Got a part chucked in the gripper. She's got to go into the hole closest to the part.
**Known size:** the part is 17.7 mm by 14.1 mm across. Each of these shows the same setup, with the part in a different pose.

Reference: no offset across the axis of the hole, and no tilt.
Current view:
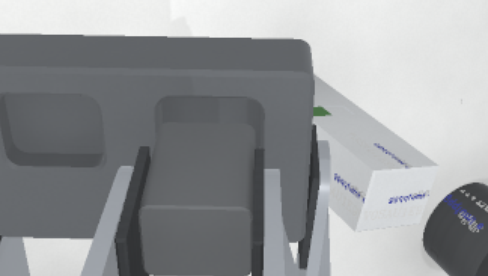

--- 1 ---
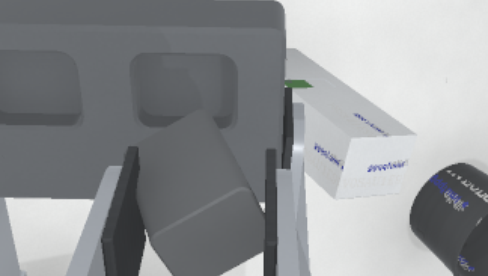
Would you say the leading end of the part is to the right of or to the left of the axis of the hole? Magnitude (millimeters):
1 mm right

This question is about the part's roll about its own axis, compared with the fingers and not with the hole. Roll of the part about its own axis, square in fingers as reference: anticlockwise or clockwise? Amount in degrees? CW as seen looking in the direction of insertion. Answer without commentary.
24° anticlockwise

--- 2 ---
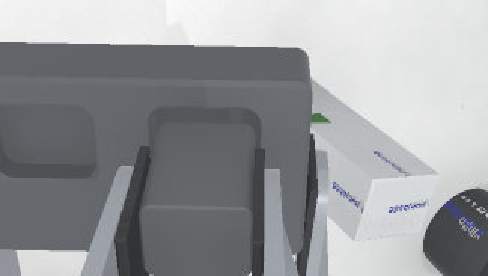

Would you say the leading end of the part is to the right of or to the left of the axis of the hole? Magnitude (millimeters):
1 mm right

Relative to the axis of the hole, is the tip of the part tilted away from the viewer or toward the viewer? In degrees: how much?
0°

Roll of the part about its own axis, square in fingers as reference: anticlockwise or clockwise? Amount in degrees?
0°
